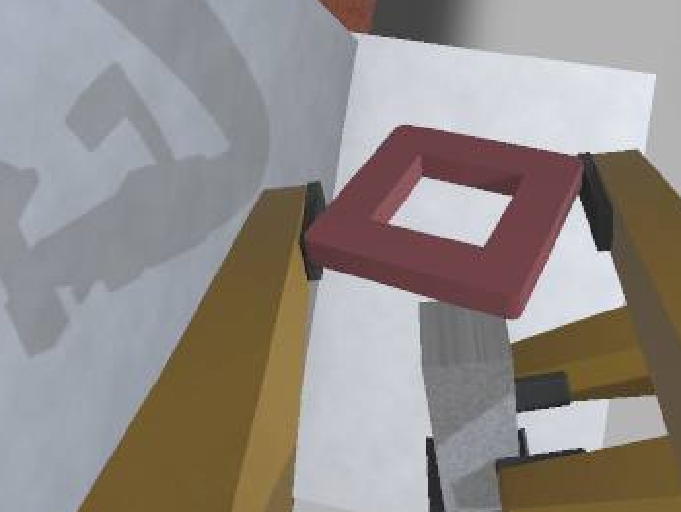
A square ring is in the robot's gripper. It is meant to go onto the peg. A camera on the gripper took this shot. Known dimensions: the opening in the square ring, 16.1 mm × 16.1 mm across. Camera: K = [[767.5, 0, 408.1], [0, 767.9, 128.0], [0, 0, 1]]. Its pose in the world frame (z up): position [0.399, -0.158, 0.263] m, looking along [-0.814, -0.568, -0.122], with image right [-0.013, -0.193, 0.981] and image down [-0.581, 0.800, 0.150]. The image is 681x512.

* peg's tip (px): (463, 329)
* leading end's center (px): (451, 220)
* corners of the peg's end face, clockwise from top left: (418, 302), (501, 293), (512, 359), (421, 368)
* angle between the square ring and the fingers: 89.6°
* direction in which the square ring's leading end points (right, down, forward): [0.08, 0.84, 0.53]
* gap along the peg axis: 19.4 mm
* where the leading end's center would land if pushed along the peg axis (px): (462, 319)

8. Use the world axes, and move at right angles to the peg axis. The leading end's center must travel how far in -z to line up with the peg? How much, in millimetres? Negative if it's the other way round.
-0.4

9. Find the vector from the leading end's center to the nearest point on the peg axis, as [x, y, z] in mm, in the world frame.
[0.7, 1.7, 0.4]

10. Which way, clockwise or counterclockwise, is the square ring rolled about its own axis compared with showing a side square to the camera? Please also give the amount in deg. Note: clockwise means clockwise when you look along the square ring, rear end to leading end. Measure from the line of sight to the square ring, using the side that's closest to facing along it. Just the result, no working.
clockwise, 25.3°

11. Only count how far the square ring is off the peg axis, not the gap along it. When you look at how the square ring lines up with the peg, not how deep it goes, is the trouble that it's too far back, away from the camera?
Yes

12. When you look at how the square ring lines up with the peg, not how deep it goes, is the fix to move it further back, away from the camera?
No

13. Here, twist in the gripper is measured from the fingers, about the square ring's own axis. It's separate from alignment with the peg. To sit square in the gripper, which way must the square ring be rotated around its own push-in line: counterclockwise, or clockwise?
It must be rotated counterclockwise, by 26.8 degrees.

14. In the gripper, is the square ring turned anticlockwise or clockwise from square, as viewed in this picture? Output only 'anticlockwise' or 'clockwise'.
clockwise

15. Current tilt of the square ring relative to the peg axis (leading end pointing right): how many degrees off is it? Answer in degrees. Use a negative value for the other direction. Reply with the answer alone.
-2.1

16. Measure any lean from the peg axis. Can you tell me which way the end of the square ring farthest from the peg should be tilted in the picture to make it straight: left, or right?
Left

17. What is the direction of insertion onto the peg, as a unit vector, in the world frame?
[-0.92, 0.35, 0.18]

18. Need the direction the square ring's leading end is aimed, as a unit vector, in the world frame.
[-0.92, 0.35, 0.14]

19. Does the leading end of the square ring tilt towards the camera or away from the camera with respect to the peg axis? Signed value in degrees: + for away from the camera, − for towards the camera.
0.1

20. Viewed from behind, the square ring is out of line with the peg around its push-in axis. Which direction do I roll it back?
Counterclockwise

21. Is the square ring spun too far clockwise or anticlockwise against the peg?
clockwise
